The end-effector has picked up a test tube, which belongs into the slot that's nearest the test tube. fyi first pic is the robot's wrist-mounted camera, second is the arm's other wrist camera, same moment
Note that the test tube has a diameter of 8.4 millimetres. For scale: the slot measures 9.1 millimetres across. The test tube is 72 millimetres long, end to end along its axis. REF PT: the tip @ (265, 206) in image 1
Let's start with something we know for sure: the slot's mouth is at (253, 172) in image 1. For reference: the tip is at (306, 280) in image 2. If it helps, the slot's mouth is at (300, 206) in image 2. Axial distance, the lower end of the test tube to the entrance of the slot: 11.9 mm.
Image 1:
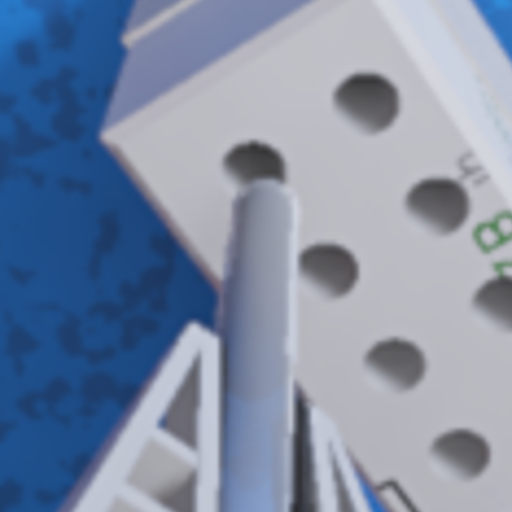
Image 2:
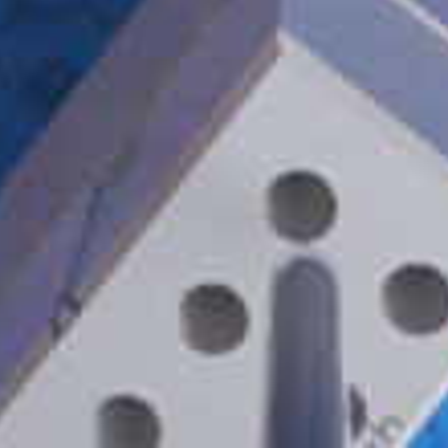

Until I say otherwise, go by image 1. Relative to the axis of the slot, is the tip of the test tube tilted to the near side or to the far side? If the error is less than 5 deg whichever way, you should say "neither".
neither

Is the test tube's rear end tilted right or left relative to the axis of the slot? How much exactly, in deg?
1 deg left

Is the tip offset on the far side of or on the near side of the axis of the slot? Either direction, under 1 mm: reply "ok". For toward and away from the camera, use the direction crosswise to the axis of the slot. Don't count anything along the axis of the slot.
ok
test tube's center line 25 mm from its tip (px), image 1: (257, 298)
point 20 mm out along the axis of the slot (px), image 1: (248, 238)
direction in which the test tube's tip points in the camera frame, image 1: [0.03, -0.35, 0.94]
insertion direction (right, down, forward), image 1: [0.02, -0.37, 0.93]
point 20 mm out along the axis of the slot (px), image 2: (295, 310)
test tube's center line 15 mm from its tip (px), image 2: (305, 367)
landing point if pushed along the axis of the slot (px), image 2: (309, 220)
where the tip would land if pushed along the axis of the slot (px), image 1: (267, 169)
